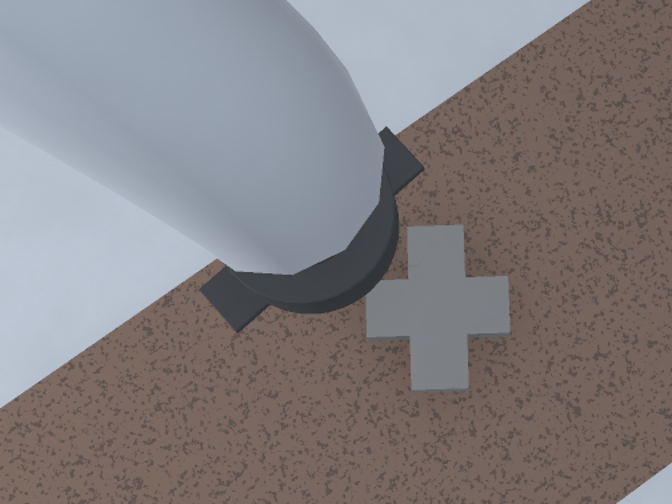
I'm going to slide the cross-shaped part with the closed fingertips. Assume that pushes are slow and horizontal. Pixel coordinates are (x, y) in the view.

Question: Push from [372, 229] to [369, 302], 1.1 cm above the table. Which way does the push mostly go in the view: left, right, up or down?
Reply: down

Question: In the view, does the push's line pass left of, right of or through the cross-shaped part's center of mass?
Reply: Left of it

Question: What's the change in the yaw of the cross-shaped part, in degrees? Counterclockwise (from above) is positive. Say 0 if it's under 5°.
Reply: 17
